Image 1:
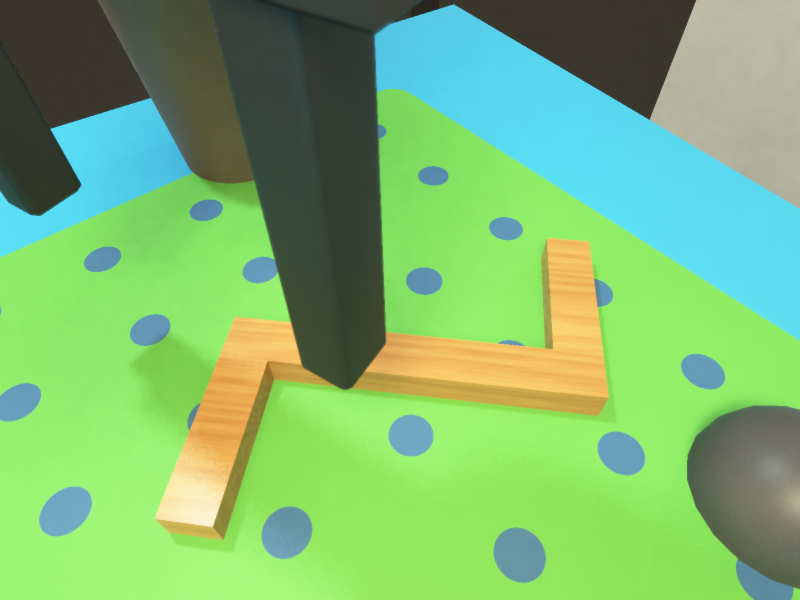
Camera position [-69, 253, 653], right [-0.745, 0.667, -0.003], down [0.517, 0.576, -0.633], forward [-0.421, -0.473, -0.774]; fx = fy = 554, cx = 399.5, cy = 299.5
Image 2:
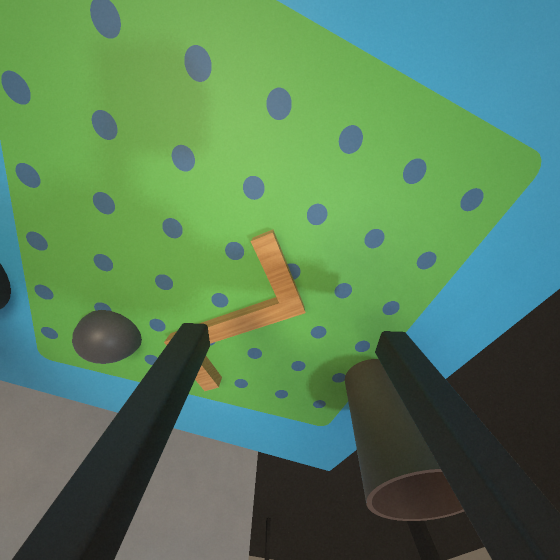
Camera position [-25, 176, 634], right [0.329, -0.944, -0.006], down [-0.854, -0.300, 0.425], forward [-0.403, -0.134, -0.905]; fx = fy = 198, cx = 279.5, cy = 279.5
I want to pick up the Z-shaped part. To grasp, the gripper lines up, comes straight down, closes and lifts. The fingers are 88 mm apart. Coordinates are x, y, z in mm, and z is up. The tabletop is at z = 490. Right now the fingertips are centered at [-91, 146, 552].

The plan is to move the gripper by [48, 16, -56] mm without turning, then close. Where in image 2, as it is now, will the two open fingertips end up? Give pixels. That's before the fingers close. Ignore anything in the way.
[226, 218] and [356, 224]

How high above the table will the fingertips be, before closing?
6 mm

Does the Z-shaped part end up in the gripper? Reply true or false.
false

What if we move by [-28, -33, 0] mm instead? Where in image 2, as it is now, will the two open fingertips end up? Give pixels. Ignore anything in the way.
[255, 382] and [399, 387]

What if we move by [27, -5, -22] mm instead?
[239, 275] and [390, 282]

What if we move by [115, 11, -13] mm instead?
[254, 52] and [506, 67]

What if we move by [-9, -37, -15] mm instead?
[273, 344] and [410, 349]
